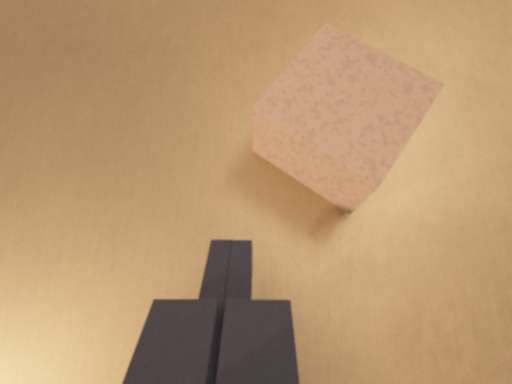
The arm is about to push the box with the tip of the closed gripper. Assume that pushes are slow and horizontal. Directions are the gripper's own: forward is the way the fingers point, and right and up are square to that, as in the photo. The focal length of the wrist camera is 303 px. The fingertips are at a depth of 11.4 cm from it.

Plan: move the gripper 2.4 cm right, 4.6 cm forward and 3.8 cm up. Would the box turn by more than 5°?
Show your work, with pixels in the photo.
The push goes from (232, 253) to (290, 116).
In the photo, it goes mostly up.
The center of mass is at (338, 121). Projected to the push's height, it's at (345, 104).
The push's line passes left of the center of mass.
Pushing up, left of the center of mass, turns it clockwise.
Answer: Yes

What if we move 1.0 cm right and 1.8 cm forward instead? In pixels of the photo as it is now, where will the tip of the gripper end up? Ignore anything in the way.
(258, 225)

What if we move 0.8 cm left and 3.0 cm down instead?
(216, 307)

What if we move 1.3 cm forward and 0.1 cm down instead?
(235, 232)

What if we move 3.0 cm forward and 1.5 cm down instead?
(238, 235)
